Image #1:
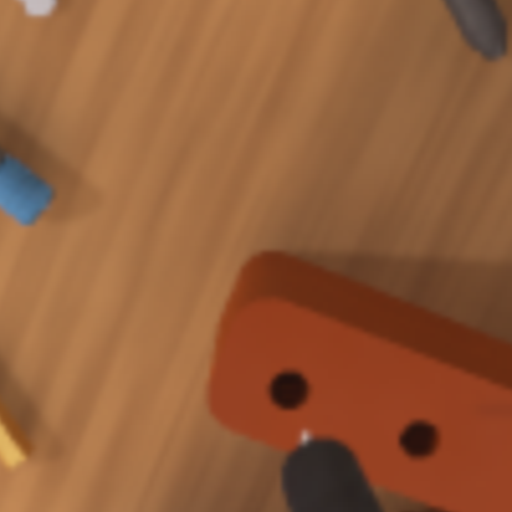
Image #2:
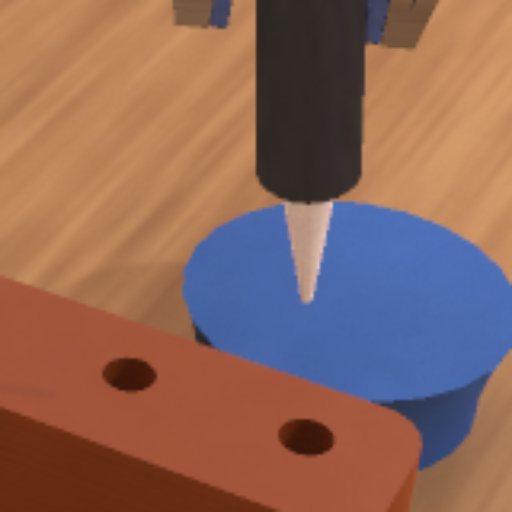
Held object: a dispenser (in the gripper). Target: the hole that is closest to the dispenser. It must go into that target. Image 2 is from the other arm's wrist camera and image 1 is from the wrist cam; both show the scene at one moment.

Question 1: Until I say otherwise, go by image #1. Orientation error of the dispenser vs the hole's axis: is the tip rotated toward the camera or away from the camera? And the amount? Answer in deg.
0°
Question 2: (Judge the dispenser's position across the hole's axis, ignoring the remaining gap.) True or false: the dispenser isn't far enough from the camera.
False
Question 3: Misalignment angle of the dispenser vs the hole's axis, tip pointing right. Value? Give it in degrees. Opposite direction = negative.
-6
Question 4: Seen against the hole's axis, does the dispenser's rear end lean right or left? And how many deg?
right, 6°
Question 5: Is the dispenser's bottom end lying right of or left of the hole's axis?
right
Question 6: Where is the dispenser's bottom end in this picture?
[305, 436]
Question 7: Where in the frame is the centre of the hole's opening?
[289, 390]
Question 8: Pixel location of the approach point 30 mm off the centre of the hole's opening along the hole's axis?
[291, 442]
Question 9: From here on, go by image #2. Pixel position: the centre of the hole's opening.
[306, 437]
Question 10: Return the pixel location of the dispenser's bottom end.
[306, 299]
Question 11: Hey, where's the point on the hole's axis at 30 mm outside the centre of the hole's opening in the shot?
[333, 258]
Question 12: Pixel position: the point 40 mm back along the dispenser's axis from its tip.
[310, 27]
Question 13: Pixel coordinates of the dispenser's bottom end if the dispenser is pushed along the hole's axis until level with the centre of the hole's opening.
[288, 428]
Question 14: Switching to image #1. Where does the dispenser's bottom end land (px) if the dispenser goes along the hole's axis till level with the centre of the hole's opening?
[302, 398]
